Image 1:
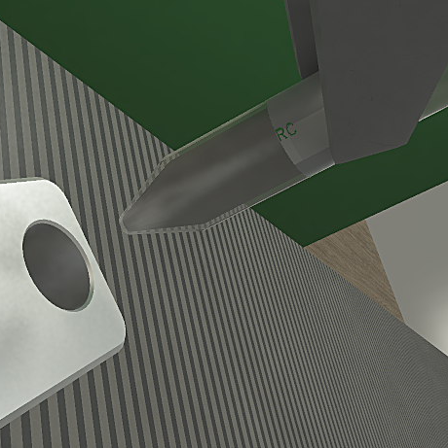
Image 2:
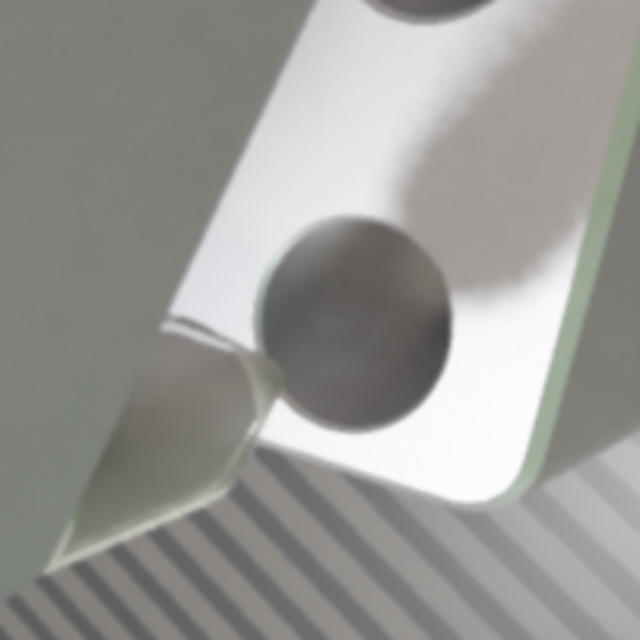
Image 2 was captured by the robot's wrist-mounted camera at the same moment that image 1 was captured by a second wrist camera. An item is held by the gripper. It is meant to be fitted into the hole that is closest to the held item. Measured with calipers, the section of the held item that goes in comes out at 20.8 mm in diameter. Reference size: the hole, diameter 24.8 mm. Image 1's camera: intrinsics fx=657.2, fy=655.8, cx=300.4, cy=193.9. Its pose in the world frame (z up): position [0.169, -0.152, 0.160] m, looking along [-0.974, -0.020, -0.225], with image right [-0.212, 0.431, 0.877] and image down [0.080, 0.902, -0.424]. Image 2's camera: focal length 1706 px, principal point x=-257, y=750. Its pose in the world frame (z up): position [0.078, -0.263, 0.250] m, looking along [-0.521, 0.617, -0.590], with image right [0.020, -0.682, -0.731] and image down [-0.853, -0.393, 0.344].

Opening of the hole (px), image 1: x=60, y=264
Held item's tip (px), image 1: x=125, y=225
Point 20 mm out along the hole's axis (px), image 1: x=122, y=233
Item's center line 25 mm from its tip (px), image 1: x=206, y=182
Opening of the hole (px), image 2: x=348, y=326
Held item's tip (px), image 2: x=262, y=380
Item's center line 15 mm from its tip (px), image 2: x=188, y=406
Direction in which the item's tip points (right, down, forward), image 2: [0.72, -0.32, 0.61]
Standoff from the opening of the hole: 20.9 mm
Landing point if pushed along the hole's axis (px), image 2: x=359, y=342
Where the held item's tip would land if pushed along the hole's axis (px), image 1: x=60, y=258
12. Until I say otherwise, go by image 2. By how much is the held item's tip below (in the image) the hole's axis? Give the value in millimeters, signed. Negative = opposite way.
2.2
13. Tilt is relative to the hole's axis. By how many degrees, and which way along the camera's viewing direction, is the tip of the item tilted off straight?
2° away from the camera
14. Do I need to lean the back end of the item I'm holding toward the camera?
No.
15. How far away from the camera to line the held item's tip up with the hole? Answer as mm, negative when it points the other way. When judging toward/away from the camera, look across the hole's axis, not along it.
0.6
